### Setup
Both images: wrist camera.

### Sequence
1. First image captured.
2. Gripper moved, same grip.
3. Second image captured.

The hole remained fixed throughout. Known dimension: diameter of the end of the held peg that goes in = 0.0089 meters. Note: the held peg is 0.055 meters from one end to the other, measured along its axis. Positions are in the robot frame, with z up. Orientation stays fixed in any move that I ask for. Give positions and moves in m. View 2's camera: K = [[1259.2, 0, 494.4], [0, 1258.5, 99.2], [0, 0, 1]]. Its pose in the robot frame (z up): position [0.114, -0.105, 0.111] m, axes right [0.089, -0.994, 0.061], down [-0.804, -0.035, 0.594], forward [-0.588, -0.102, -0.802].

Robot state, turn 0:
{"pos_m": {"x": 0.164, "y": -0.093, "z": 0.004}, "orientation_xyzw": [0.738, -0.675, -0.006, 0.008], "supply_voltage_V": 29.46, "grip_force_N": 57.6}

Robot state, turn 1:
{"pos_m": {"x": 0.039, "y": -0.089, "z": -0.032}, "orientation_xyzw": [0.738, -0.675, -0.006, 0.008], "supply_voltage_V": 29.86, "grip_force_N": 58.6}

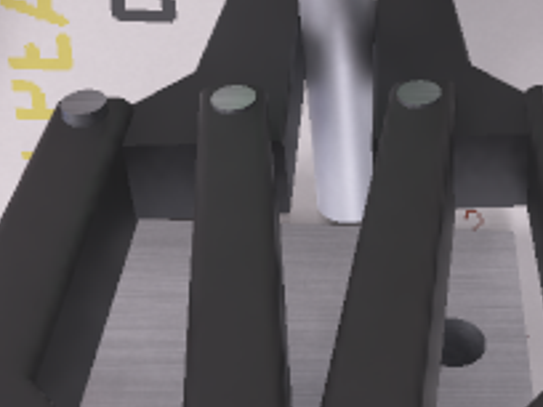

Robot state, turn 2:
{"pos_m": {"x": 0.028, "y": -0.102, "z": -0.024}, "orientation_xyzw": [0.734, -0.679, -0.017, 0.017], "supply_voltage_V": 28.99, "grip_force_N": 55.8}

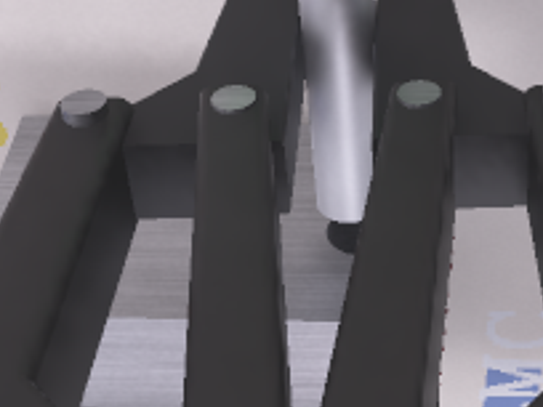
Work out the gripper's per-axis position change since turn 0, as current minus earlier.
{"x": -0.136, "y": -0.009, "z": -0.028}
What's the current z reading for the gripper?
-0.024 m
